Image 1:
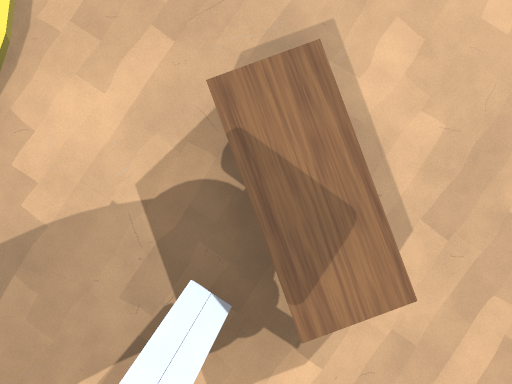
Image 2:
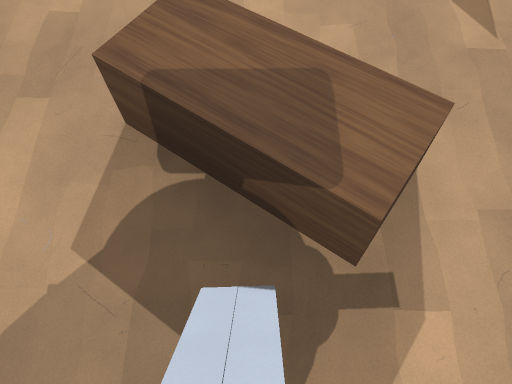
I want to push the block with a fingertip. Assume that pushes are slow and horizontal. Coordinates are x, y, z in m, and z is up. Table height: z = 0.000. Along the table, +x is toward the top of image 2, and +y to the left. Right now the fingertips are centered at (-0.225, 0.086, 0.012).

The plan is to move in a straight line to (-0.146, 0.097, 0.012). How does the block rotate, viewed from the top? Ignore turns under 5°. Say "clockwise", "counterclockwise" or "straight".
clockwise

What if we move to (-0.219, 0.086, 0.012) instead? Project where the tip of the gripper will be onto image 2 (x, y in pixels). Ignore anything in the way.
(239, 286)

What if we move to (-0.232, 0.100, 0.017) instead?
(198, 320)
